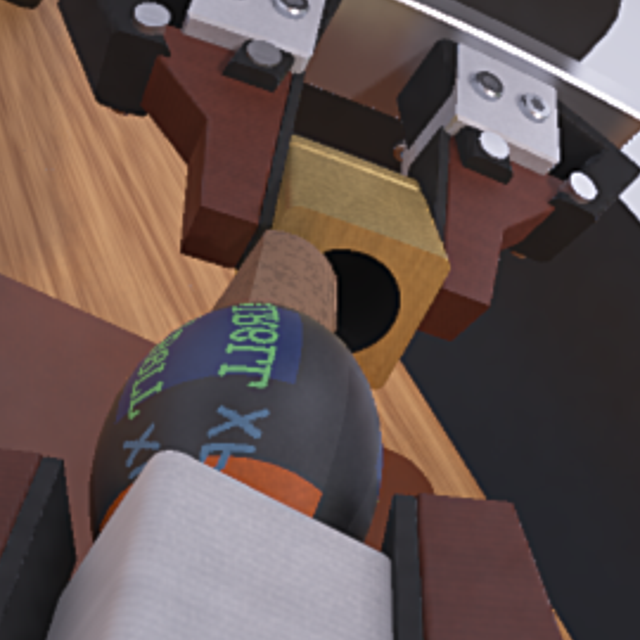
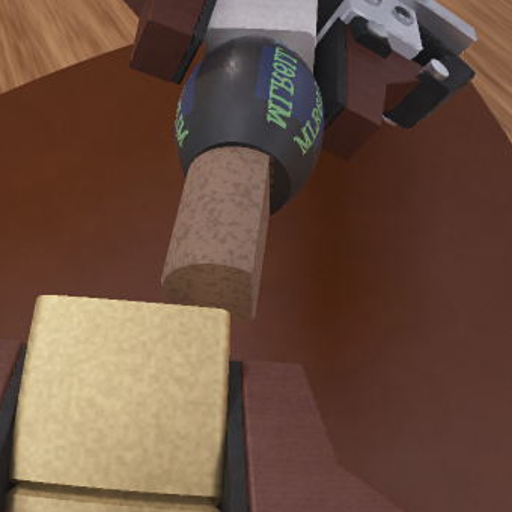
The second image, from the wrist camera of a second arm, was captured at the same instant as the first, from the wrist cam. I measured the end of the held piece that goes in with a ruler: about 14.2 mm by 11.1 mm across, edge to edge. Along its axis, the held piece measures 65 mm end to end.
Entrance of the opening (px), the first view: (338, 304)
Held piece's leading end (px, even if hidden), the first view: (270, 287)
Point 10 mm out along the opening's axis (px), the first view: (345, 353)
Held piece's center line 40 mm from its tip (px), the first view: (218, 566)
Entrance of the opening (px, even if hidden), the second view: (134, 341)
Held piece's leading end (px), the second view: (219, 295)
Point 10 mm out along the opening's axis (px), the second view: (143, 267)
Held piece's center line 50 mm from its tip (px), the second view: (264, 50)
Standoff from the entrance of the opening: 6 mm
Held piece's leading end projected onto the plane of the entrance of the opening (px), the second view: (217, 339)
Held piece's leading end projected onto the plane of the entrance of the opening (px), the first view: (270, 262)
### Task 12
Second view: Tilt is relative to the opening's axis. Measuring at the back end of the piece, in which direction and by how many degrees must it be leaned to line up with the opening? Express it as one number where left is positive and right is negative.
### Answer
+6°
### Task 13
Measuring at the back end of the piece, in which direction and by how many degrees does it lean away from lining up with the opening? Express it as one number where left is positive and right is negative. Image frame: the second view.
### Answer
-6°
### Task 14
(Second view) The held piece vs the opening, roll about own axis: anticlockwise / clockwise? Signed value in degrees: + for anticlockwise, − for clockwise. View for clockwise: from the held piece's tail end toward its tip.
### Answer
-11
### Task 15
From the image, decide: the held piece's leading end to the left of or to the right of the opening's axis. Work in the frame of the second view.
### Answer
Right
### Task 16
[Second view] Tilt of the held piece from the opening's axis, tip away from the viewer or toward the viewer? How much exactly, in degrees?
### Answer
0 degrees
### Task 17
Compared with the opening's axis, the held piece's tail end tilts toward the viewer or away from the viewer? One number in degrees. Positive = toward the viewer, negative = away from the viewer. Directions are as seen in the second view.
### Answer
0
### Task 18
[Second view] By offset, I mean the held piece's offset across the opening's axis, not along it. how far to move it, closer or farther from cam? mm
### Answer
farther, 2 mm
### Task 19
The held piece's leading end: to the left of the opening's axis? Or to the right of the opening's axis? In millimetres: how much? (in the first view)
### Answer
Left, 7 mm
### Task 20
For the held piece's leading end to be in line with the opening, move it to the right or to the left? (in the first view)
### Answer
Right
